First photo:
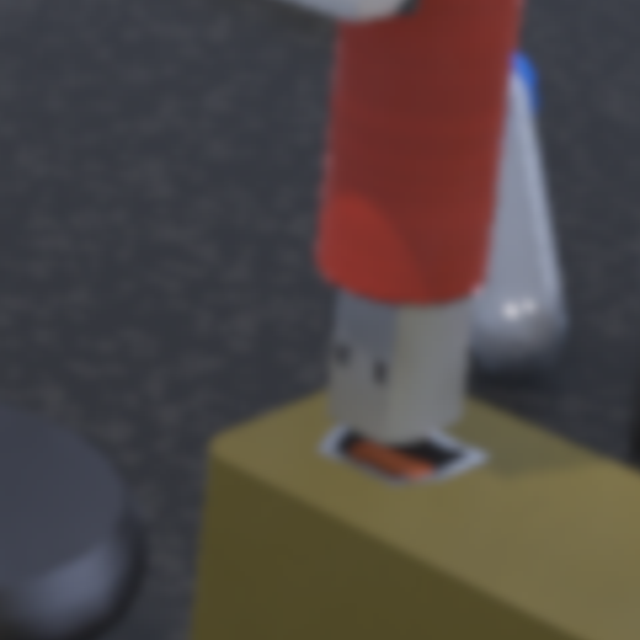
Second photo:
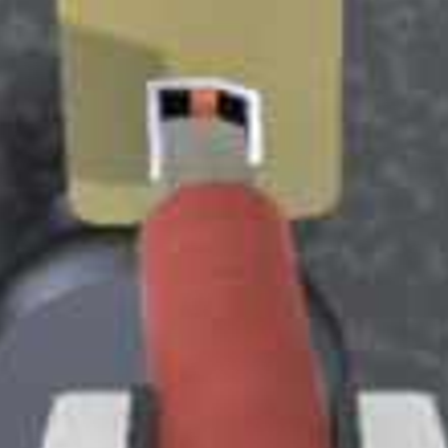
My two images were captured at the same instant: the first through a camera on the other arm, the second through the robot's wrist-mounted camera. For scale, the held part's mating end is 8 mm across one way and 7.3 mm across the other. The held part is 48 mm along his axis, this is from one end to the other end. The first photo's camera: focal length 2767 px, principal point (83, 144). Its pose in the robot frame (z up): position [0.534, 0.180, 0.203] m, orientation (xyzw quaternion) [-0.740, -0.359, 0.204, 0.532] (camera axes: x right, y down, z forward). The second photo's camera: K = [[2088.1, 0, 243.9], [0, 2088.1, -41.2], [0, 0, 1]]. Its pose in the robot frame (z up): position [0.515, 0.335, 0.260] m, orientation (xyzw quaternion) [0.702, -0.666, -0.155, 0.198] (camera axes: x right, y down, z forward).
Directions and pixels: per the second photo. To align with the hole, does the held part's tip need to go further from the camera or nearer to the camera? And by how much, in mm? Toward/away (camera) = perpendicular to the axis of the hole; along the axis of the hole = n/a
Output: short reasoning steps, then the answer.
The second photo: tip at (201, 155), hole at (204, 128)
The first photo: tip at (386, 417), hole at (394, 450)
Let g be the gap along the axis, d the offset away from the second photo's camera, and s the offset to the right in the second photo
s ≈ -0.3 mm
In the second photo it looks 2.3 mm out along the axis: 0.56 g + 0.83 d = 2.3
In the first photo it looks 2.3 mm out along the axis: 0.9 g + 0.24 d - 0.37 s = 2.3
Solving: g = 2.1 mm, d = 1.4 mm
Final answer: Nearer, 1.4 mm
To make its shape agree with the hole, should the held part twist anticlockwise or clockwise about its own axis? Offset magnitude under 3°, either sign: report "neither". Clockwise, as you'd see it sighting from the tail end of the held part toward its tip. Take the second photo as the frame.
neither
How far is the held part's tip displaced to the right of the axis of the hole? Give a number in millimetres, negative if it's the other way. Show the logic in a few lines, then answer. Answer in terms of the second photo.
Tip at (201, 155), hole at (204, 128)
Gap along the axis ≈ 2.1 mm
Pushed straight in, it lands at (201, 142)
Its miss has a component of 4.0 px to the left
Scale that way ≈ 11.67 px/mm
Offset = 4.0 / 11.67 = 0.3 mm
Final answer: -0.3
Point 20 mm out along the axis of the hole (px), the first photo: (428, 201)
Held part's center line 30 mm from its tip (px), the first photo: (426, 41)
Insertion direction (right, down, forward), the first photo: [-0.08, 0.93, 0.35]
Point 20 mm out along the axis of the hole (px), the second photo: (212, 272)
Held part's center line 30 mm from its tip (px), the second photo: (234, 387)
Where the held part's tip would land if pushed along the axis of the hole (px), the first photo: (383, 442)
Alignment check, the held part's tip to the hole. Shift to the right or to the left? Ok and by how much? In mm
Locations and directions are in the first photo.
Right, 0.9 mm
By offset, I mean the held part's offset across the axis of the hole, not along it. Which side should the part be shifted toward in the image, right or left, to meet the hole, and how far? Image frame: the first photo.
Right, 0.9 mm
